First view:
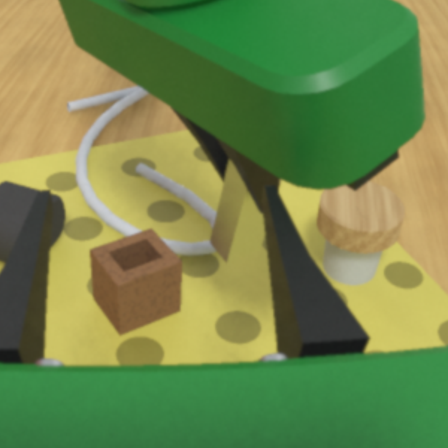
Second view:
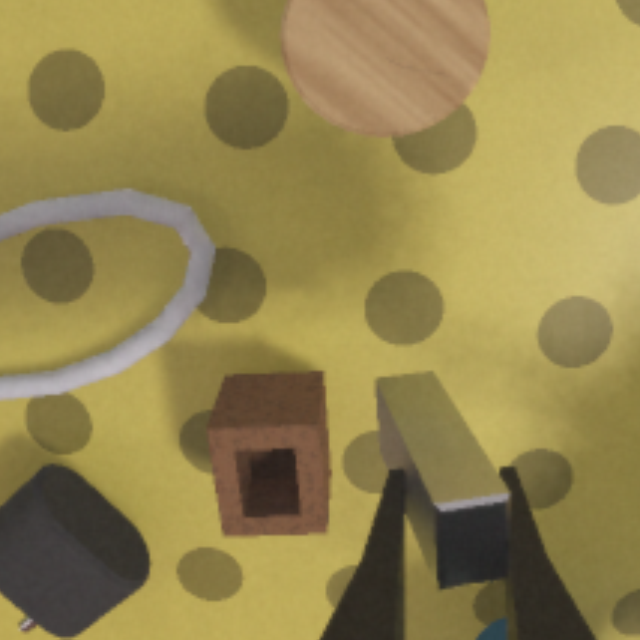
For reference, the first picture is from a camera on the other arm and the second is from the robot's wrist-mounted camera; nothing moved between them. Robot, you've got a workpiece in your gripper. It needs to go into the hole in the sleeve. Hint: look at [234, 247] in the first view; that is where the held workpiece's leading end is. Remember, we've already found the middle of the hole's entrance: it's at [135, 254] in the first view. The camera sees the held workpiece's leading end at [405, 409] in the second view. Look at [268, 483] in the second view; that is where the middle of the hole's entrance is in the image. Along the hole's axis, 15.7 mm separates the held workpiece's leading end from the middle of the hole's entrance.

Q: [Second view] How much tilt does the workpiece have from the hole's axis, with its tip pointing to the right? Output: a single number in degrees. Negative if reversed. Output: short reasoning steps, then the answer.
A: Tip at [405, 409]
30 mm back along its center line: [442, 482]
If it were straight, that would be at [412, 489]
The difference has a component of 29.7 px to the right
At about 5.94 px/mm, that's 29.7 / 5.94 = 5.0 mm
Its rear end leans asin(5.0 / 30) = 10° that way, so its tip points to the left
Final answer: -10
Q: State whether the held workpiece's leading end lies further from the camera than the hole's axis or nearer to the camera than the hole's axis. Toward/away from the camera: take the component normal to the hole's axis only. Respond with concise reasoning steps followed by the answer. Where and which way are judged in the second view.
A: The second view: tip at [405, 409], hole at [268, 483]
The first view: tip at [234, 247], hole at [135, 254]
Let g be the gap along the axis, d the offset away from the second view's camera, and s the offset to the right in the second view
s ≈ 27.7 mm
In the second view it looks -19.3 mm out along the axis: 0.53 g + 0.84 d - 0.11 s = -19.3
In the first view it looks 1.7 mm out along the axis: 0.76 g - 0.23 d - 0.61 s = 1.7
Solving: g = 15.6 mm, d = -29.2 mm
Final answer: Nearer
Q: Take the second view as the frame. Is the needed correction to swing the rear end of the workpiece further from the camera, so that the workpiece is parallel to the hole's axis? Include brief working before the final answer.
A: Tip at [405, 409]
30 mm back along its center line: [442, 482]
If it were straight, that would be at [412, 489]
The difference has a component of 7.4 px nearer to the camera
At about 5.12 px/mm, that's 7.4 / 5.12 = 1.4 mm
Its rear end leans asin(1.4 / 30) = 3° that way, so its tip points further from the camera
Final answer: Yes
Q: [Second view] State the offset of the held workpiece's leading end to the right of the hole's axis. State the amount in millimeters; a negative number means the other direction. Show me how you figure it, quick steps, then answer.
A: Tip at [405, 409], hole at [268, 483]
Gap along the axis ≈ 15.7 mm
Pushed straight in, it lands at [402, 376]
Its miss has a component of 126.2 px to the right
Scale that way ≈ 4.56 px/mm
Offset = 126.2 / 4.56 = 27.7 mm
Final answer: 27.7
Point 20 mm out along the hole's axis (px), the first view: [134, 215]
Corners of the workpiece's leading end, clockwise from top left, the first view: [212, 244], [241, 233], [256, 250], [226, 262]
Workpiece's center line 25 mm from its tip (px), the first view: [247, 199]
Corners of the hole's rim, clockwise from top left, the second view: [234, 450], [294, 448], [301, 515], [243, 517]
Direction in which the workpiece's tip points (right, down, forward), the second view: [-0.27, -0.40, 0.88]
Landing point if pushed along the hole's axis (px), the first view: [231, 278]
